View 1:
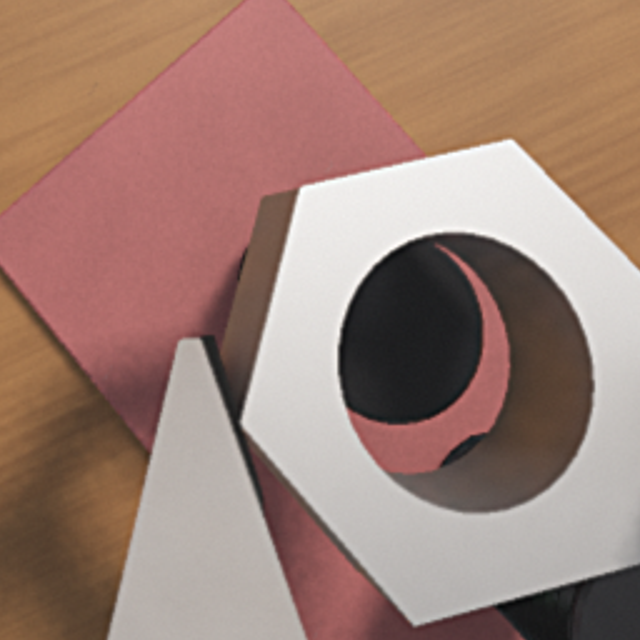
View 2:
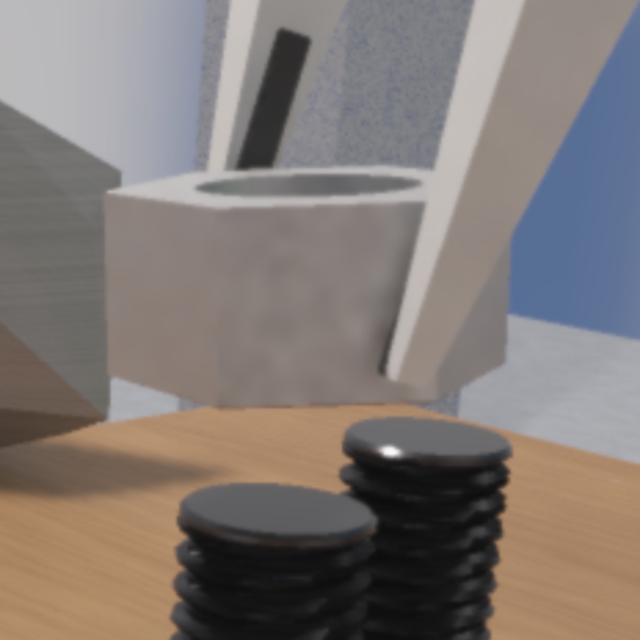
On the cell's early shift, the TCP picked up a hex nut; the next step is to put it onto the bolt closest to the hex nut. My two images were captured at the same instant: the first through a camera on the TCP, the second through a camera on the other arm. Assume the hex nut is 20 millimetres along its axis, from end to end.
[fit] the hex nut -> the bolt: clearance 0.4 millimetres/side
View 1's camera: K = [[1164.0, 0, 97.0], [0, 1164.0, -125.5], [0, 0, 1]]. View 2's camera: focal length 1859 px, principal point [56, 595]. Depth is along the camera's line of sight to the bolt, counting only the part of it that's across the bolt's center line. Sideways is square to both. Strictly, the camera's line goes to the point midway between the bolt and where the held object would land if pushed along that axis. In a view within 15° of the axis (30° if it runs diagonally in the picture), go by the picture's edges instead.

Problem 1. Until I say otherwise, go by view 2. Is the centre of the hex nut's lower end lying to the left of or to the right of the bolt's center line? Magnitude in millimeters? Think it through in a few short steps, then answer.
Leading end at [306, 370], bolt at [277, 507]
Gap along the axis ≈ 17.1 mm
Pushed straight on, it lands at [293, 517]
Its miss has a component of 16.5 px right
Scale that way ≈ 8.69 px/mm
Offset = 16.5 / 8.69 = 1.9 mm
Answer: 1.9 mm right

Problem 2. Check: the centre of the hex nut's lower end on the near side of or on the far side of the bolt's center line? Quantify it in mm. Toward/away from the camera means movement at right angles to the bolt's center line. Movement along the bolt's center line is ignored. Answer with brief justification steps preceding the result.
View 2: leading end at [306, 370], bolt at [277, 507]
View 1: leading end at [400, 350], bolt at [395, 327]
Let g be the gap along the axis, d the offset away from view 2's camera, and s the offset to the right in view 2
s ≈ 1.9 mm
In view 2 it looks 15.5 mm out along the axis: 0.96 g + 0.27 d = 15.5
In view 1 it looks 1.4 mm out along the axis: 0.29 g + 0.96 d + 0.02 s = 1.4
Solving: g = 17.2 mm, d = -3.8 mm
Answer: 3.8 mm to the near side

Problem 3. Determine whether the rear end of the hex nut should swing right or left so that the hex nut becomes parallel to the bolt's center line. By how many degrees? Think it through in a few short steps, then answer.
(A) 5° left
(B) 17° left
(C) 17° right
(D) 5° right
Leading end at [306, 370]
20 mm back along its center line: [307, 188]
If it were straight, that would be at [323, 189]
The difference has a component of 15.1 px left
At about 9.28 px/mm, that's 15.1 / 9.28 = 1.6 mm
Its rear end leans asin(1.6 / 20) = 5° that way, so its leading end points right
Answer: D

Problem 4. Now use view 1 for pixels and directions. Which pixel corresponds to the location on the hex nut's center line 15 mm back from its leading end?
[446, 362]

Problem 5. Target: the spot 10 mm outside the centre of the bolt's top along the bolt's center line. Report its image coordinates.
[418, 339]

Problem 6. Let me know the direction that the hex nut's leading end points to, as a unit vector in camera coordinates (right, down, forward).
[-0.06, 0.31, 0.95]

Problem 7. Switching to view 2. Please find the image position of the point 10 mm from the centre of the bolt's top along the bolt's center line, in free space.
[284, 423]

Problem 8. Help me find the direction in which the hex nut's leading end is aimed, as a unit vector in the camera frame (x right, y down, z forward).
[0.03, 0.95, 0.31]

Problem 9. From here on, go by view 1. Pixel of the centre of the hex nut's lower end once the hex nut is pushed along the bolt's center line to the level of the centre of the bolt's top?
[362, 328]

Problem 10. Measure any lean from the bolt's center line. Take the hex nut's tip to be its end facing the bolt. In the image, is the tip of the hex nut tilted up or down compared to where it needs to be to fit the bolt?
down

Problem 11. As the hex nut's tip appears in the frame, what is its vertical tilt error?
Tip tilted down
